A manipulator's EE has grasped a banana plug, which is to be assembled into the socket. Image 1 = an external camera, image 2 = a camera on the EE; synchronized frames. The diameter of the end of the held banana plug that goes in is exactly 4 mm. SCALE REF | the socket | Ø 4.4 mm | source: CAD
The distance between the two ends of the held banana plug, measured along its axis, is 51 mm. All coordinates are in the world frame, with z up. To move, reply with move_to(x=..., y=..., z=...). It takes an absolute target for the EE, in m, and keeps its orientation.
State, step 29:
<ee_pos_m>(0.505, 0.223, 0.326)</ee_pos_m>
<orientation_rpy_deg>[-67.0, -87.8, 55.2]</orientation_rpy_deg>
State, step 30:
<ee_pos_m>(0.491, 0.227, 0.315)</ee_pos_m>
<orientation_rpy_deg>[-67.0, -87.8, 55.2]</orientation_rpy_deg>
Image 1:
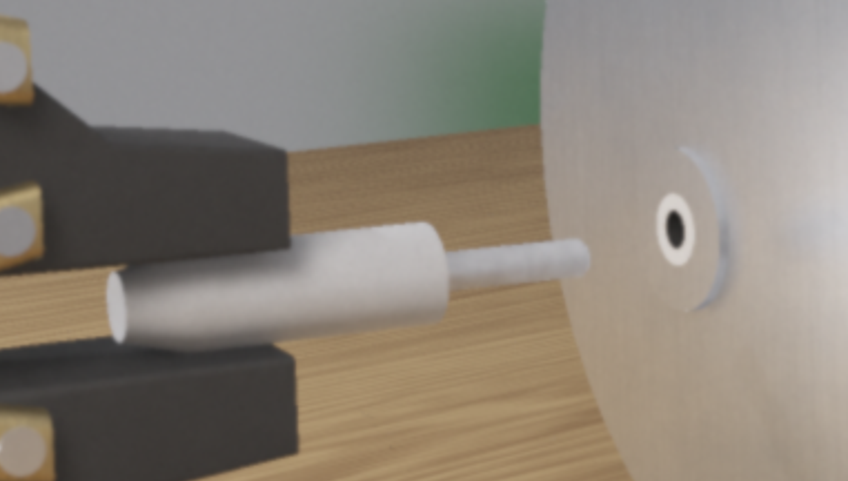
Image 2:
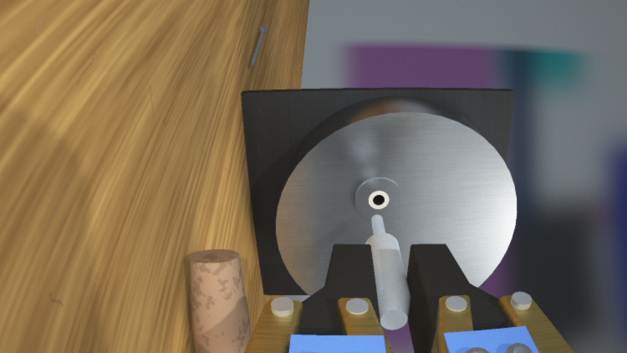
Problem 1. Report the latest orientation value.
[-67.0, -87.8, 55.2]

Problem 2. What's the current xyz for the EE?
(0.491, 0.227, 0.315)

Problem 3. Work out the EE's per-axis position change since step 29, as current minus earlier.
(-0.014, 0.004, -0.011)
